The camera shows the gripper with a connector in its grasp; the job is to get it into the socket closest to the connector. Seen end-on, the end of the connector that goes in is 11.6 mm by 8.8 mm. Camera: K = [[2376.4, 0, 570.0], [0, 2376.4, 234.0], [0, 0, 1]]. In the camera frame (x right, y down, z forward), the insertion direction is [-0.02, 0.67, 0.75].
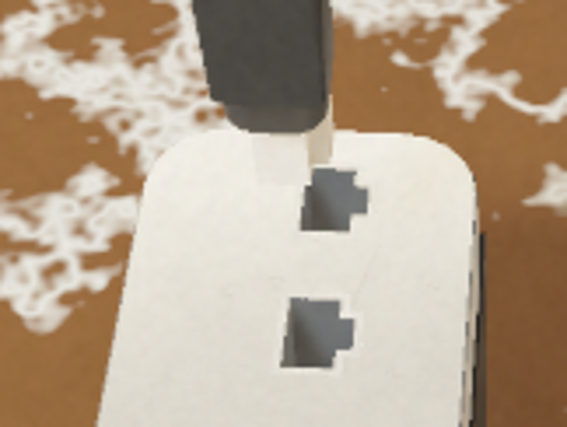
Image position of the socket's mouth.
(311, 333)

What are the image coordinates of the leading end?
(288, 147)

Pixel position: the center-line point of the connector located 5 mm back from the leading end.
(286, 124)

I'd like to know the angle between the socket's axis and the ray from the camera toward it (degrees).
39.5

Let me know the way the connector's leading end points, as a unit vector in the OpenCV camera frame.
[-0.03, 0.54, 0.84]

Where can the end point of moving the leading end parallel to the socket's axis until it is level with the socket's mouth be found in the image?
(305, 328)

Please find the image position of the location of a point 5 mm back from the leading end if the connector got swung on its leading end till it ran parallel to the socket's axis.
(286, 119)

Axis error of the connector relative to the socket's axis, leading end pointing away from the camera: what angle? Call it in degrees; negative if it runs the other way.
+9.3

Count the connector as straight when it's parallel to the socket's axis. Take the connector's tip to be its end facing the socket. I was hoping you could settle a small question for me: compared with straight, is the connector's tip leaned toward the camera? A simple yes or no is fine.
No

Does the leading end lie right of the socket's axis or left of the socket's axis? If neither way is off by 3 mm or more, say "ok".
ok

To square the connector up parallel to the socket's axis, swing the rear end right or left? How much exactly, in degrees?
0.9° right
